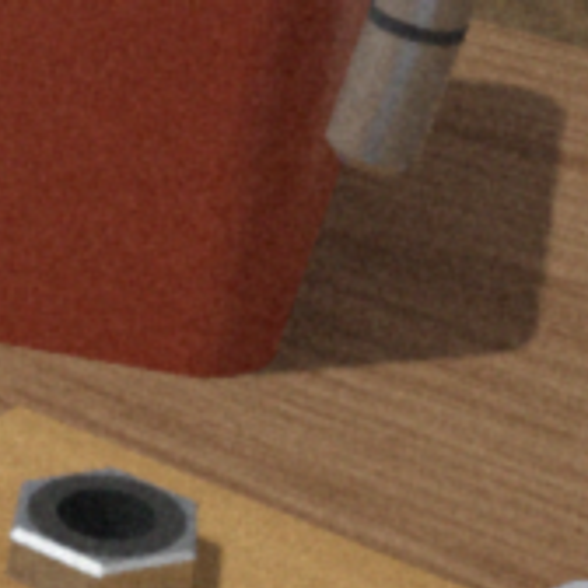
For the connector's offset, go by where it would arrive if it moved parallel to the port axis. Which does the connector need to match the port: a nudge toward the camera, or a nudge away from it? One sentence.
It needs a nudge toward the camera.
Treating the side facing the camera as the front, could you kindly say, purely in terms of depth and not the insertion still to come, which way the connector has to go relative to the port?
Toward the front
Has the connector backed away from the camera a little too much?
Yes
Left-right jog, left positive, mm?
13 mm
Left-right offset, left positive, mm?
-13 mm
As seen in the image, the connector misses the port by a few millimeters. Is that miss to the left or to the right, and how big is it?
To the right, 13 mm
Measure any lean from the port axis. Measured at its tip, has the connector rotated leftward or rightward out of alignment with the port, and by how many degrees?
Leftward, 7°
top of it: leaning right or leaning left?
right
